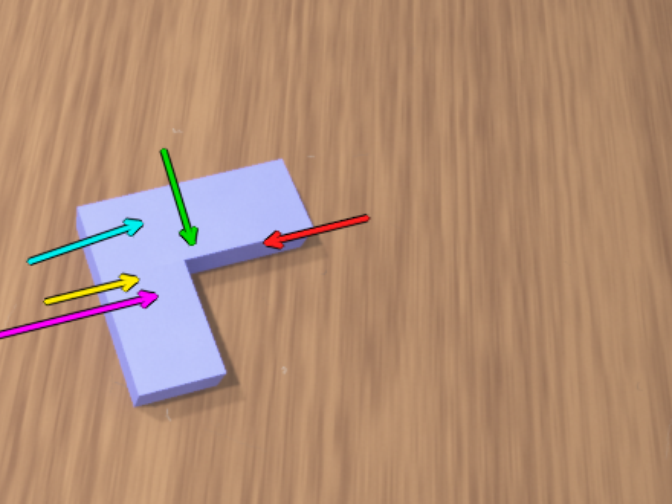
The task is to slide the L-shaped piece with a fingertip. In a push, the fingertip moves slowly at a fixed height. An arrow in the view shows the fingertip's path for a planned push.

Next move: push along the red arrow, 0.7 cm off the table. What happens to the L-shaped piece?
It slides along with almost no turn.
